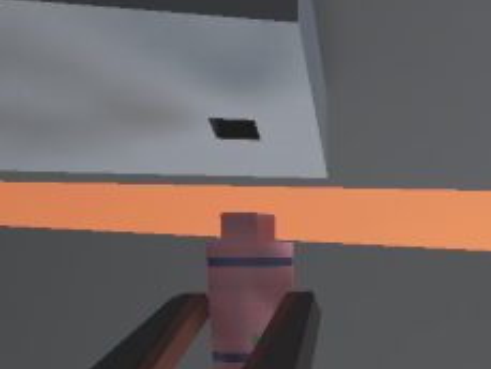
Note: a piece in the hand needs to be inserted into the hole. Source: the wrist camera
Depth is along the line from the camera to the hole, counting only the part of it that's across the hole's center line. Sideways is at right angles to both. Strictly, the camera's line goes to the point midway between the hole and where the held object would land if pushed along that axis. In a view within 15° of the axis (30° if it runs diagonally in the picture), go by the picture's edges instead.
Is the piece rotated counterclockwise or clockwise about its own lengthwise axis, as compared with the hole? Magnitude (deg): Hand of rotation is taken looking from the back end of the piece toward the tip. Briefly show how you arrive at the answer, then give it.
Across its tip, its midline runs from (230, 213) to (266, 213)
Matched to the hole, that would run from (228, 213) to (268, 214)
So it's rolled about 20° counterclockwise
So: 20 degrees counterclockwise
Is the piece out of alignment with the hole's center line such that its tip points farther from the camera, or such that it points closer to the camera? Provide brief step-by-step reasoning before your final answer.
If it were straight, the piece would be seen about 66° from end-on
It's seen about 87° from end-on
Its back end leans 87 - 66 = 21° farther from the camera, so its tip points closer to the camera
So: closer
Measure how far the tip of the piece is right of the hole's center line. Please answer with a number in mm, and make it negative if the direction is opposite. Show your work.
Tip at (248, 213), hole at (235, 129)
Gap along the axis ≈ 17.5 mm
Pushed straight in, it lands at (250, 123)
Its miss has a component of 14.7 px right
Scale that way ≈ 6.45 px/mm
Offset = 14.7 / 6.45 = 2.3 mm
So: 2.3
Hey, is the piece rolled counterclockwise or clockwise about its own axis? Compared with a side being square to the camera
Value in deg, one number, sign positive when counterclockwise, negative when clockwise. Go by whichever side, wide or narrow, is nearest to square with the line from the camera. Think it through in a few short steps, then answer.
Across its tip, its midline runs from (230, 213) to (266, 213)
Square to the camera, that would run from (227, 213) to (268, 214)
So it's rolled about 29° counterclockwise
So: 29
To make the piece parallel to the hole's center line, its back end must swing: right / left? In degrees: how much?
3 degrees left
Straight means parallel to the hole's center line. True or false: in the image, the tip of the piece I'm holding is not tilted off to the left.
False
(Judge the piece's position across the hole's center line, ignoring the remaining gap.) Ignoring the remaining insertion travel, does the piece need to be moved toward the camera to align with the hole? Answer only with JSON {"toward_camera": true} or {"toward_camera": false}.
{"toward_camera": false}
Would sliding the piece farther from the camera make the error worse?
No
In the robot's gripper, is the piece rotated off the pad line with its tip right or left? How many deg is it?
1 degree right
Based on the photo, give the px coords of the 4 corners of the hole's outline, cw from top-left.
(208, 118), (253, 120), (260, 139), (217, 138)
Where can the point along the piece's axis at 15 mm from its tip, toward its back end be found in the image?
(251, 301)
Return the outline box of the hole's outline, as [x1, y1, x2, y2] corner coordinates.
[208, 118, 260, 139]
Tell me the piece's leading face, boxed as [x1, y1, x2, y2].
[220, 212, 275, 215]
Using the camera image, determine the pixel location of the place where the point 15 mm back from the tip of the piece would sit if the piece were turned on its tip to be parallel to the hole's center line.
(246, 296)
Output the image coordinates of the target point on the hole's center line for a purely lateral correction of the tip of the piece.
(232, 219)
